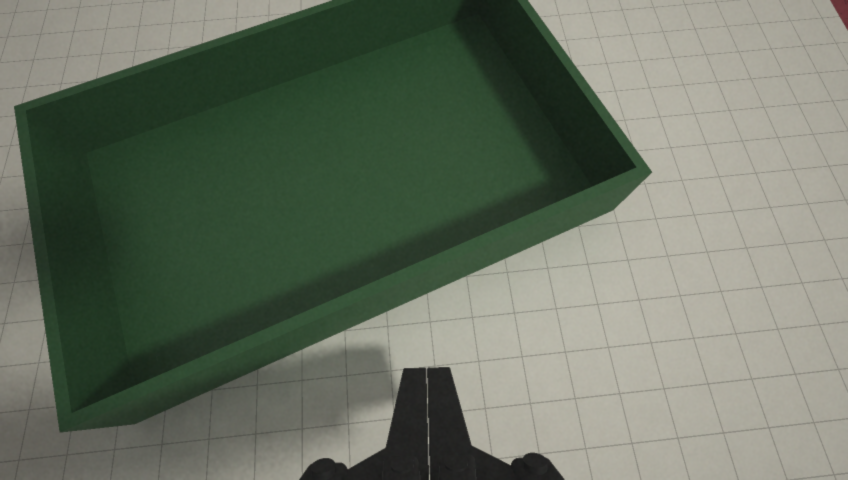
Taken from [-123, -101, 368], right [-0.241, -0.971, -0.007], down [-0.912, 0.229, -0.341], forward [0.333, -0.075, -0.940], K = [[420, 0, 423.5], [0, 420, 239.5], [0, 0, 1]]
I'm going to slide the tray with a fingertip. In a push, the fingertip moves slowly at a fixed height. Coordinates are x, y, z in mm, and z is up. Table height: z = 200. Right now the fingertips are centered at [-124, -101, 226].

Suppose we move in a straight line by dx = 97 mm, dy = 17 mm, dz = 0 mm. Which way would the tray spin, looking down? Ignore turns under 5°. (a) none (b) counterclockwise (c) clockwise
a

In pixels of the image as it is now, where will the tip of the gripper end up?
[325, 150]

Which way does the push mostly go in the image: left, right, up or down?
up

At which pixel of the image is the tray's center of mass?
[334, 169]
